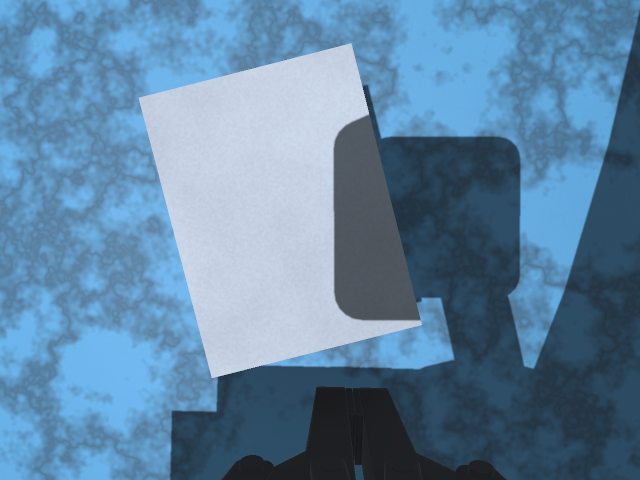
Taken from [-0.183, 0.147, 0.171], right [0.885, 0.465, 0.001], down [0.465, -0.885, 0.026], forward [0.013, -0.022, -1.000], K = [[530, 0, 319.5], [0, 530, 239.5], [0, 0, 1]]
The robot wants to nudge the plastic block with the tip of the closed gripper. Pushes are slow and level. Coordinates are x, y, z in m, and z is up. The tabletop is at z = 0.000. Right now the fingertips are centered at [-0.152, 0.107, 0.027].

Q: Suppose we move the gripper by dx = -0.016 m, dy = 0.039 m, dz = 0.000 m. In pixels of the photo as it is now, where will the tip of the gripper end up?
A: [365, 256]

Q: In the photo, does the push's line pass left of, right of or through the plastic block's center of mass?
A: Right of it

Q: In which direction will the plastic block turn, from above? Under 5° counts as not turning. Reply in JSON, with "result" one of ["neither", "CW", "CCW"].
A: {"result": "CCW"}

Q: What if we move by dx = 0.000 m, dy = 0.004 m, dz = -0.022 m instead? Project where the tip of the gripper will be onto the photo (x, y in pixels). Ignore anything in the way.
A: [353, 374]
